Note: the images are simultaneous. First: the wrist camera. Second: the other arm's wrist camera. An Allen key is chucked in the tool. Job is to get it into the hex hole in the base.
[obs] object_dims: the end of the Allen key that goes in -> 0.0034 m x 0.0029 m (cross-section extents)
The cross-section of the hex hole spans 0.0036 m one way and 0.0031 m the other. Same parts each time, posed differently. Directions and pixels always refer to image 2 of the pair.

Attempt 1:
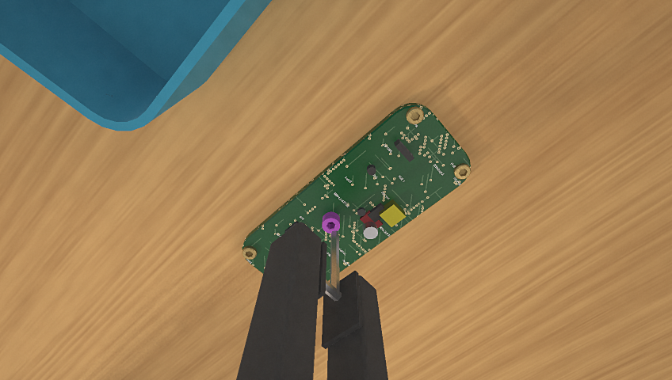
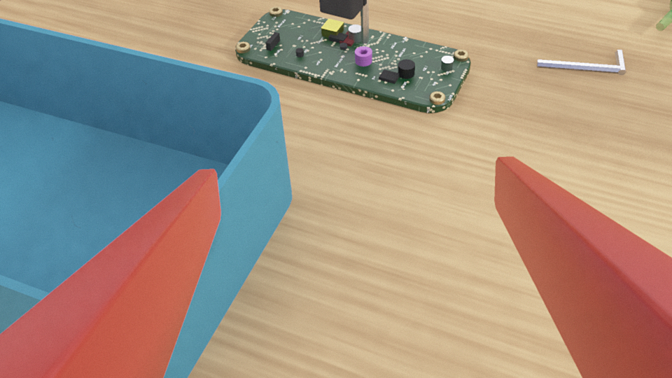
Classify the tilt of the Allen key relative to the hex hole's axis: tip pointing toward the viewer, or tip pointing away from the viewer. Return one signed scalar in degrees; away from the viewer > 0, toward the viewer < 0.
0

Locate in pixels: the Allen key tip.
[364, 41]

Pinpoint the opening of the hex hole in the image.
[363, 51]

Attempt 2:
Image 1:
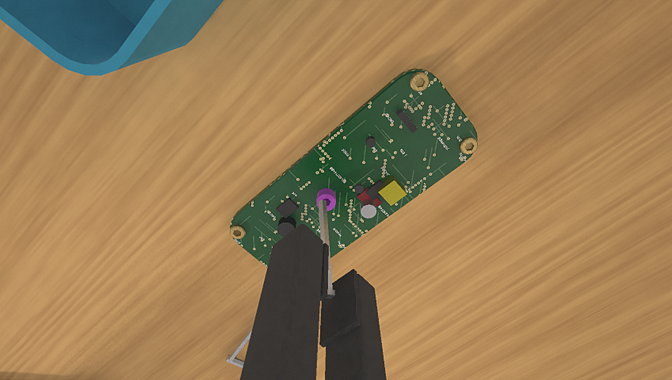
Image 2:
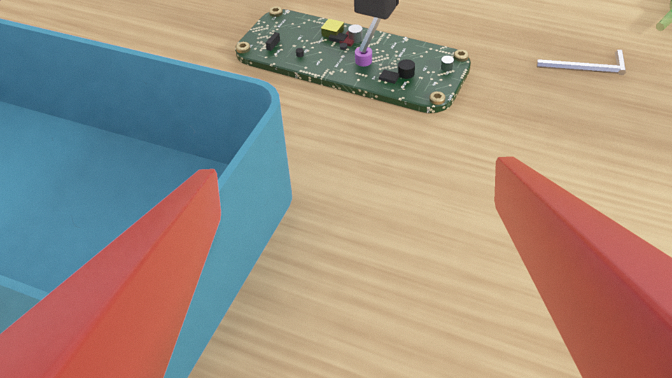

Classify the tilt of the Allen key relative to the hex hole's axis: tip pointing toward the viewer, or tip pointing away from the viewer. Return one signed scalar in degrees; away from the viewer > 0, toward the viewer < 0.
-18

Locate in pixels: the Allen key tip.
[361, 51]

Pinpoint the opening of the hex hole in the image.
[363, 51]

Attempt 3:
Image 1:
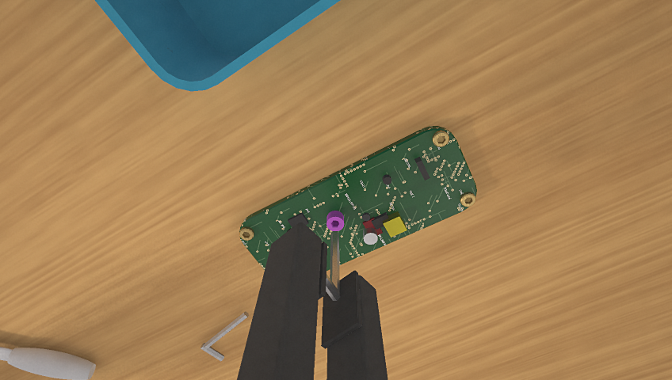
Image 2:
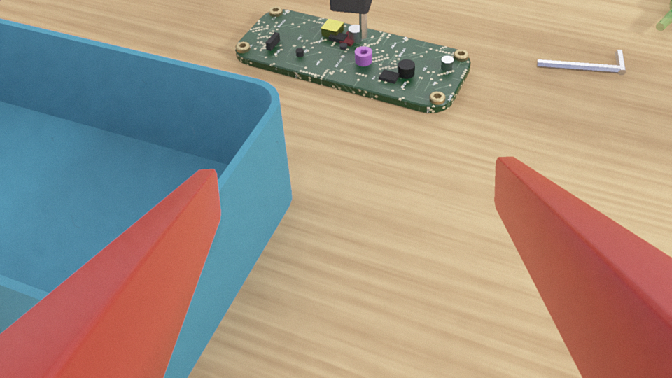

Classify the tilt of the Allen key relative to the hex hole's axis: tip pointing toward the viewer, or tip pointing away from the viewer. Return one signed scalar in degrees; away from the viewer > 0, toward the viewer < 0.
0

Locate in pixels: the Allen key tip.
[363, 37]

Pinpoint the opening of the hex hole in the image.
[363, 51]

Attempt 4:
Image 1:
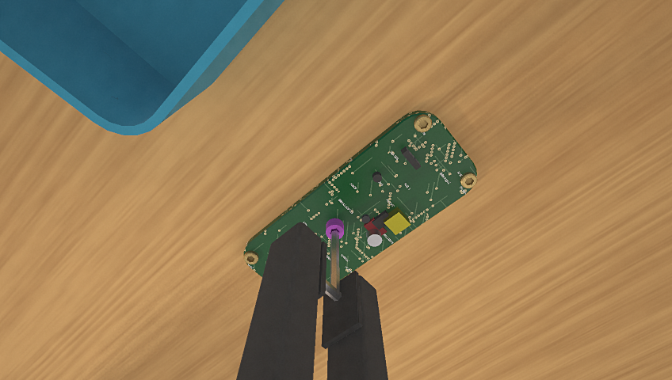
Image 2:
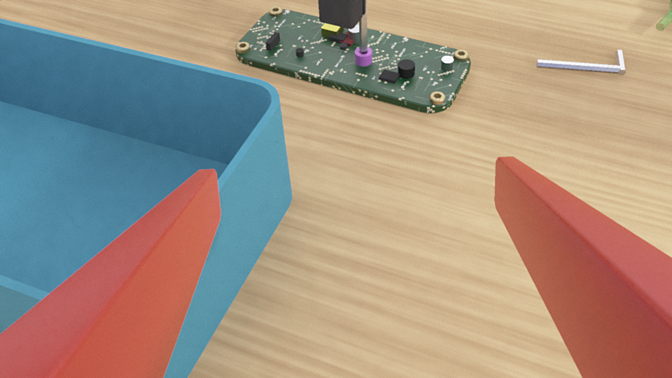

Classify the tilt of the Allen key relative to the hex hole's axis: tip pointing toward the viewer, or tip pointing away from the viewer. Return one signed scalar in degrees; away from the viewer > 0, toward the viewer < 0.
0

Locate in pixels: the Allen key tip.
[363, 50]

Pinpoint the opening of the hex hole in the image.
[363, 51]
